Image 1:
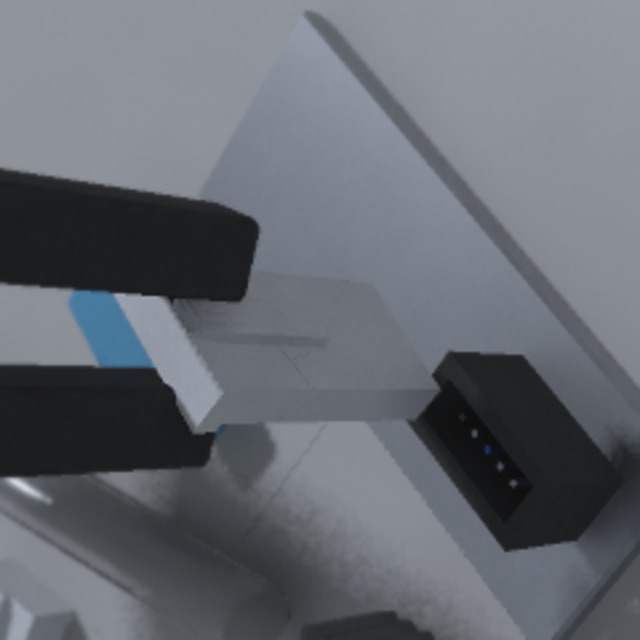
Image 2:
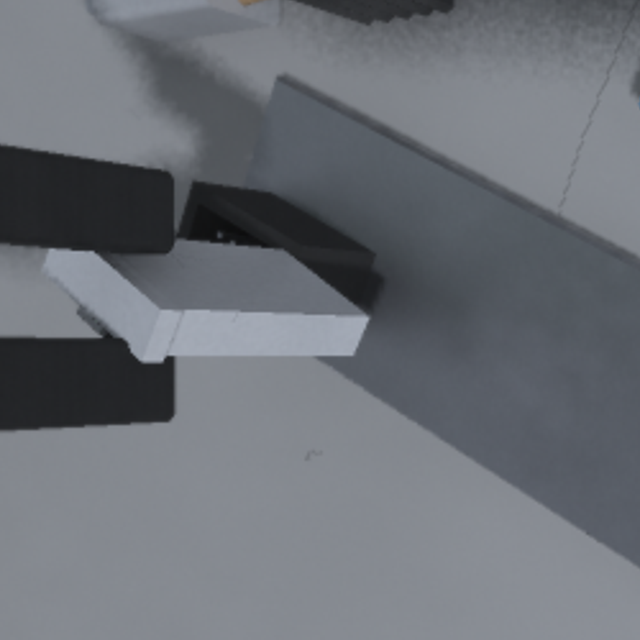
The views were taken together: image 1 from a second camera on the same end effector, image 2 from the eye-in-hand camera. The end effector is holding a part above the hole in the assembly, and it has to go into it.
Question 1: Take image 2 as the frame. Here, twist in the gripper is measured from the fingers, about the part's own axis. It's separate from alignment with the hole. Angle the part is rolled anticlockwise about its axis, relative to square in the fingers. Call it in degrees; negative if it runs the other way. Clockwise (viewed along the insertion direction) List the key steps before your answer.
Across its tip, its midline runs from (312, 320) to (328, 282)
Square in the fingers, that would run from (320, 323) to (320, 280)
So it's rolled about 30° clockwise
=> -30
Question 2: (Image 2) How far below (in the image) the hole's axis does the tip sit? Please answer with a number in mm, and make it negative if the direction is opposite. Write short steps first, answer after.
Tip at (320, 302), hole at (234, 250)
Gap along the axis ≈ 0.2 mm
Pushed straight in, it lands at (321, 302)
Its miss has a component of 45.3 px toward the bottom of the picture
Scale that way ≈ 8.56 px/mm
Offset = 45.3 / 8.56 = 5.3 mm
=> 5.3
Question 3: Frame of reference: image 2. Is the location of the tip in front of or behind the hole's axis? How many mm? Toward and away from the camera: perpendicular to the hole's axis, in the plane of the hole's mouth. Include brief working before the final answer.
Image 2: tip at (320, 302), hole at (234, 250)
Image 1: tip at (395, 350), hole at (476, 450)
Let g be the gap along the axis, d the offset away from image 2's camera, and s the offset downward in image 2
s ≈ 5.3 mm
In image 2 it looks -8.8 mm out along the axis: 0.8 g + 0.6 d - 0.01 s = -8.8
In image 1 it looks 7.7 mm out along the axis: 0.72 g - 0.62 d - 0.31 s = 7.7
Solving: g = 0.2 mm, d = -14.8 mm
=> In front, 14.8 mm
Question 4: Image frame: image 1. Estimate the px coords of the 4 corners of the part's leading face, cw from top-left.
(374, 283), (443, 389), (417, 419), (350, 313)
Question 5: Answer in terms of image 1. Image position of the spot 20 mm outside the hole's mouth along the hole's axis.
(303, 458)
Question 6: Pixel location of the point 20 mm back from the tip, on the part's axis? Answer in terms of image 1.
(216, 342)
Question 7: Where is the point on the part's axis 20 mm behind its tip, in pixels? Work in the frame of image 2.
(147, 292)
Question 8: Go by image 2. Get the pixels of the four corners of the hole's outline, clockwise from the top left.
(198, 202), (285, 255), (271, 299), (185, 245)
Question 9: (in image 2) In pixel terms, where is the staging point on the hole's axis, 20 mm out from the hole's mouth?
(56, 234)
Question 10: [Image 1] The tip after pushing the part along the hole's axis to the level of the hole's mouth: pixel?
(397, 351)
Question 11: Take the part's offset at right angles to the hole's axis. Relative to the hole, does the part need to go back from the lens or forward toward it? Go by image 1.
Forward toward the lens, 11.5 mm.
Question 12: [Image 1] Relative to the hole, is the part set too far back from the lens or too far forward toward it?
Too far back from the lens, 11.5 mm.
